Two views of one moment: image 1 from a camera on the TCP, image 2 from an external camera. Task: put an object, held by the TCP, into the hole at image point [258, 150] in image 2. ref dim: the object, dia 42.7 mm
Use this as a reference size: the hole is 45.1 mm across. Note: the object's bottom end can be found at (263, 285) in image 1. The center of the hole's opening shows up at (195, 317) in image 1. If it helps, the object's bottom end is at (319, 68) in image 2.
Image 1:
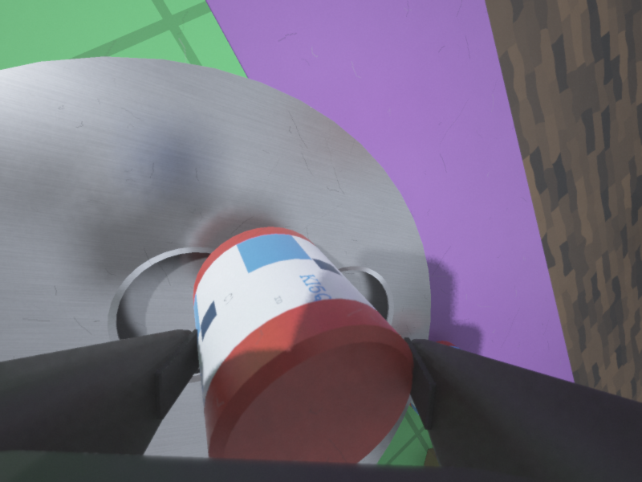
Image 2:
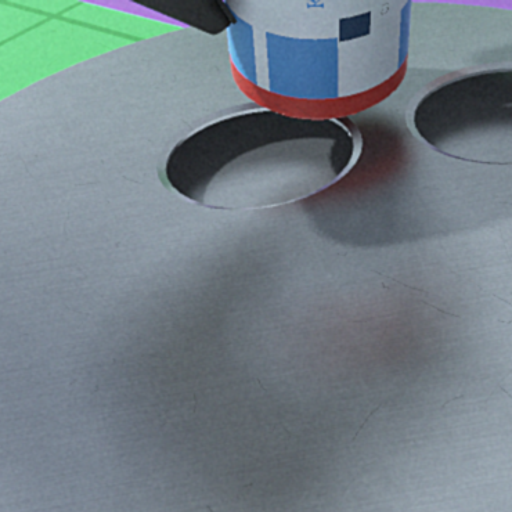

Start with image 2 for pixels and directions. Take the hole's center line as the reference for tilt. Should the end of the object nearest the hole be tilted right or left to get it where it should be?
right

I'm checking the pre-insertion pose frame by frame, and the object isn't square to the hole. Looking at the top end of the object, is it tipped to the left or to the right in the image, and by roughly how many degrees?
To the right, about 4°

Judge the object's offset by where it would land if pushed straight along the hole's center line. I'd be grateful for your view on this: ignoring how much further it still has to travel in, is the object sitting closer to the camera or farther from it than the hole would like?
farther

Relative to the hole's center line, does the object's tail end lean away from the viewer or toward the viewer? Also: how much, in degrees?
11° toward

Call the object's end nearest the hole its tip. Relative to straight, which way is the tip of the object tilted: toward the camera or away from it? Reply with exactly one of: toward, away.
away

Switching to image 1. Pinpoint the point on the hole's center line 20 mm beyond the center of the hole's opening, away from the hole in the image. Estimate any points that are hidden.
(197, 349)

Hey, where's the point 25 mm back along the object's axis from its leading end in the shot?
(287, 336)

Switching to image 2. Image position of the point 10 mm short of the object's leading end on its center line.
(318, 33)

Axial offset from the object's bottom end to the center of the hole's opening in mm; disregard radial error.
10.1 mm

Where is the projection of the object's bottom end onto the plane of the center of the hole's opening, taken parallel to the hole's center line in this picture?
(323, 105)

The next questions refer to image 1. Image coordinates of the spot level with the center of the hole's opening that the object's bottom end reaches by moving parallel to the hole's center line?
(256, 275)

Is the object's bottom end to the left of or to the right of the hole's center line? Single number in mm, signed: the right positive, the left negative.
23.4

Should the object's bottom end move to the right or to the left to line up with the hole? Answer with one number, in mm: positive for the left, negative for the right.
23.4
